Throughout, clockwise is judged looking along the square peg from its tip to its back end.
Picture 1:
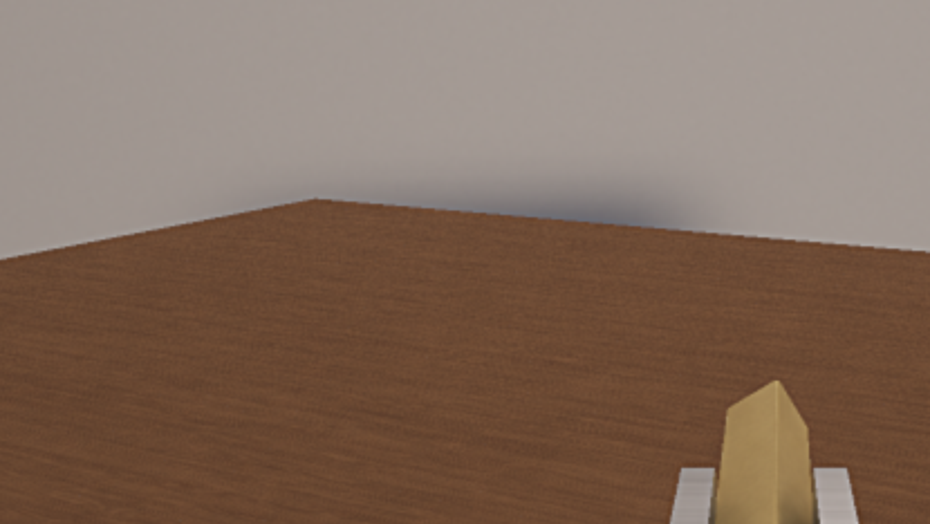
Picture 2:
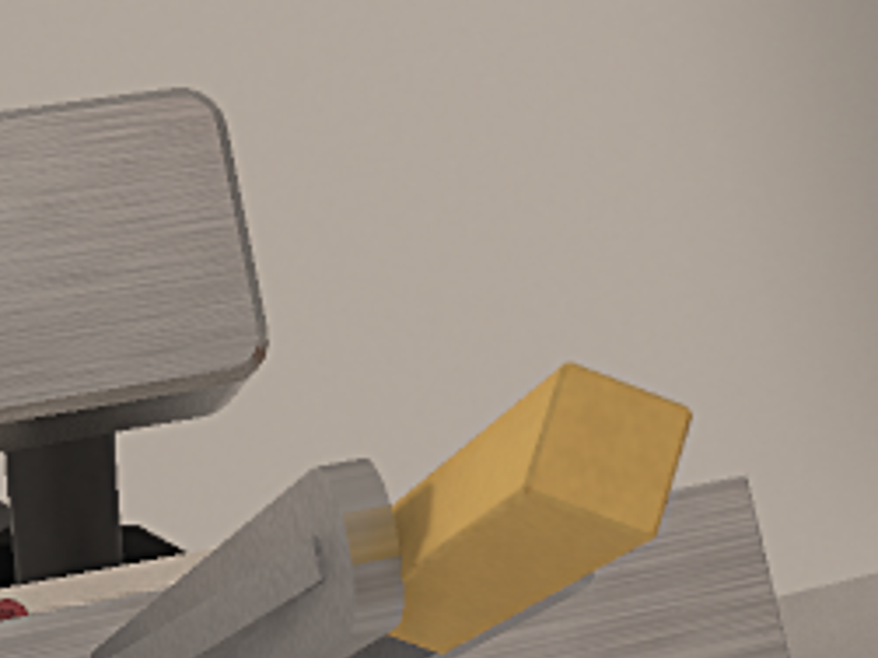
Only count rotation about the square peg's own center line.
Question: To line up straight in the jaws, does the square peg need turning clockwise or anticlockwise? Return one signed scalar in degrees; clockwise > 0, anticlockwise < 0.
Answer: -31
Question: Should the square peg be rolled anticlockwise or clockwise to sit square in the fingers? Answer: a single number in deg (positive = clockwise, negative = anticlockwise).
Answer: -31
